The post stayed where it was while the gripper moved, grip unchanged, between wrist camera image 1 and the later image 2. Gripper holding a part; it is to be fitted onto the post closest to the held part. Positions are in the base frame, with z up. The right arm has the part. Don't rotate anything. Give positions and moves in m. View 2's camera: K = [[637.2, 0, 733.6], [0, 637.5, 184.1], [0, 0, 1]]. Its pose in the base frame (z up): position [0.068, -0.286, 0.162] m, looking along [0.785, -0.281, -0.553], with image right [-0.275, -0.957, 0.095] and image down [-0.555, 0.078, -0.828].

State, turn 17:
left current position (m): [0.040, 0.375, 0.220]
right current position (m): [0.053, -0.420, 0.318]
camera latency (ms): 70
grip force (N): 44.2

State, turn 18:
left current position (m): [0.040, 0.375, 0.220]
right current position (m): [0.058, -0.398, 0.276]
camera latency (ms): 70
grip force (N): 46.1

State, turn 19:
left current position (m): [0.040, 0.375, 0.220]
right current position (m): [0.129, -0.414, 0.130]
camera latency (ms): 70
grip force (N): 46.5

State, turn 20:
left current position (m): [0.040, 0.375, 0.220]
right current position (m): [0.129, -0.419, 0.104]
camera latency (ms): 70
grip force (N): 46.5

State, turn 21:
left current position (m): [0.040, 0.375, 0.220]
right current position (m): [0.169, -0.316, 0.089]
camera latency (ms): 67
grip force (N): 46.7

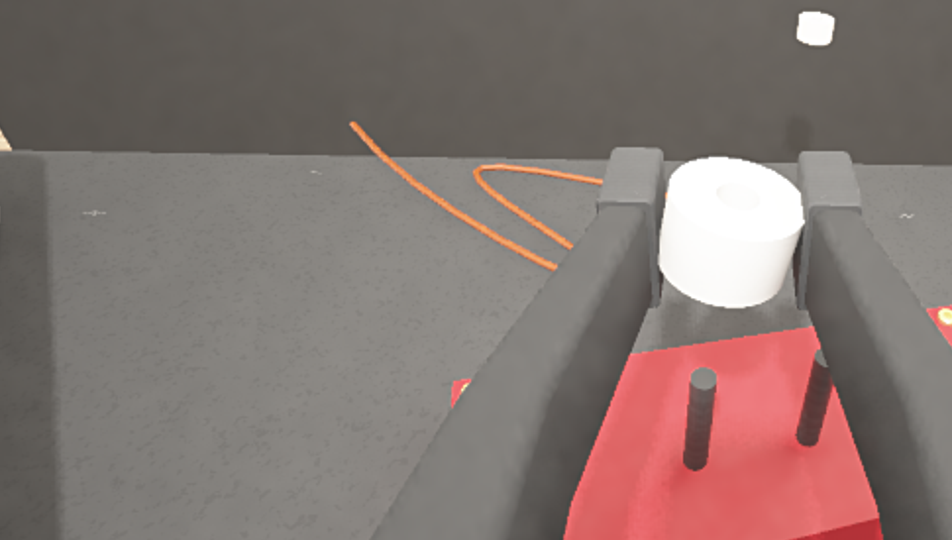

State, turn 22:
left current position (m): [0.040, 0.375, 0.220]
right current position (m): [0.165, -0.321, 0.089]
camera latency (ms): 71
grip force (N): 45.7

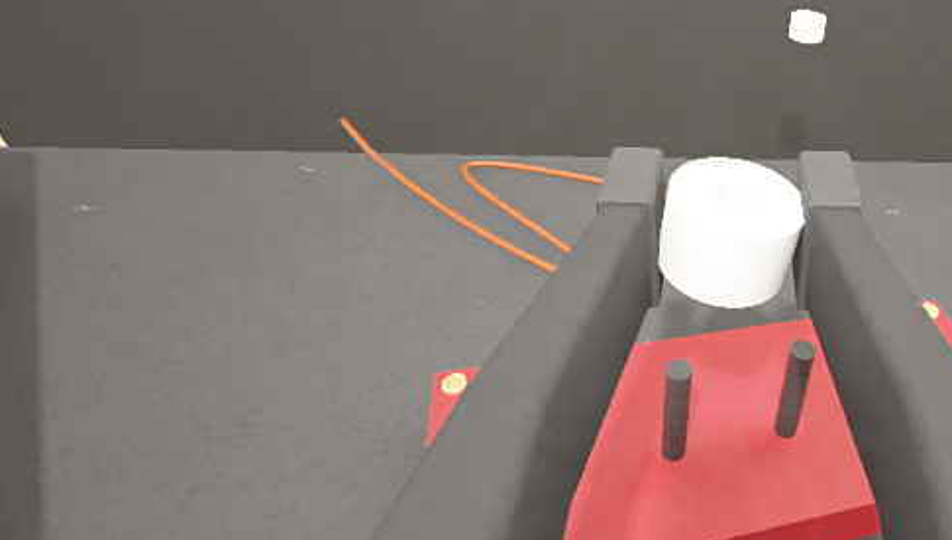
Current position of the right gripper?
[0.165, -0.321, 0.089]
